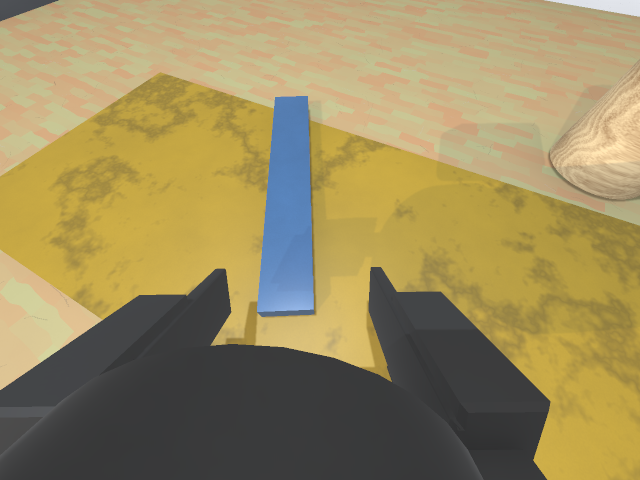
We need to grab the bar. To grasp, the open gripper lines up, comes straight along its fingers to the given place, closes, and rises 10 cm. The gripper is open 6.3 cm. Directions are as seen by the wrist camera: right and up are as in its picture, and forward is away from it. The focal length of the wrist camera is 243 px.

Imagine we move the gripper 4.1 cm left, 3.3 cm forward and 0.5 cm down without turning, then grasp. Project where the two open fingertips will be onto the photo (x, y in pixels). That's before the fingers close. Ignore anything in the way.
(181, 286) and (287, 285)

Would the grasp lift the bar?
No

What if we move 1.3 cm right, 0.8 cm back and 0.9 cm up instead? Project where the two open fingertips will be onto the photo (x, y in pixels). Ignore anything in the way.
(252, 272) and (402, 270)
